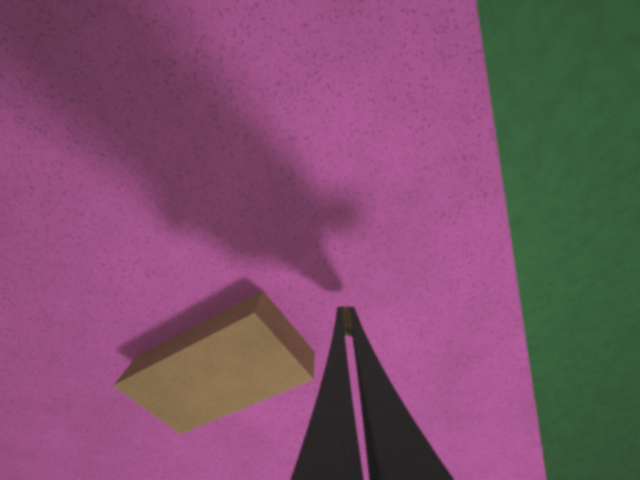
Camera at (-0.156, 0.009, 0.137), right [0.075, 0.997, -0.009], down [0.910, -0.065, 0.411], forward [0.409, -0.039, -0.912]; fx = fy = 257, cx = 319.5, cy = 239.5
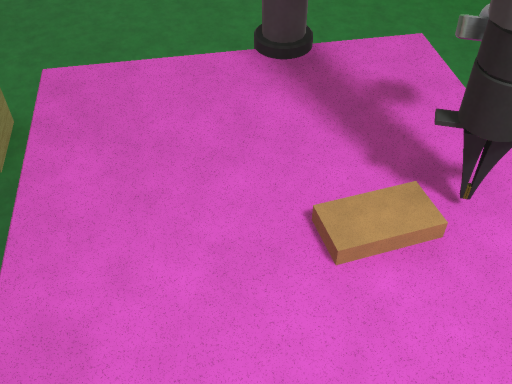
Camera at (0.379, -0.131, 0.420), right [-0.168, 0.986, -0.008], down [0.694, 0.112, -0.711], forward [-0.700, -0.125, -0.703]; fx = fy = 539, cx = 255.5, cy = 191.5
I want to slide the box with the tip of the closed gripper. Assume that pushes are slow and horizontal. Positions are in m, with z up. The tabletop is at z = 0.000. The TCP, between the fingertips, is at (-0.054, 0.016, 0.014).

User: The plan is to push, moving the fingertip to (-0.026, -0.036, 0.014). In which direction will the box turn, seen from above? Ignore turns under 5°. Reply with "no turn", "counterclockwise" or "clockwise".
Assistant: no turn

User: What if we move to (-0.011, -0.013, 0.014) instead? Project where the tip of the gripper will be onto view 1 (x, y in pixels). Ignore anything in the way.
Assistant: (304, 362)

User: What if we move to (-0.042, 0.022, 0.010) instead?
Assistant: (355, 321)

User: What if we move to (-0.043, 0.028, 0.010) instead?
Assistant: (364, 317)

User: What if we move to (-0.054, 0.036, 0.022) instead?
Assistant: (382, 317)
